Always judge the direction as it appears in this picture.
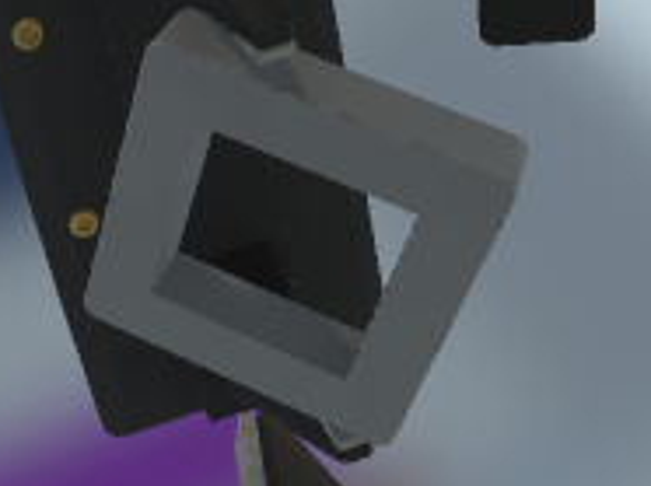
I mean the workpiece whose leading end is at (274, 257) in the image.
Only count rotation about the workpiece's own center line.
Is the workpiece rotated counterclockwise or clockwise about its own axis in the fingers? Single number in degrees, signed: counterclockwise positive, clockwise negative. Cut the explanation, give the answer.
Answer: -27
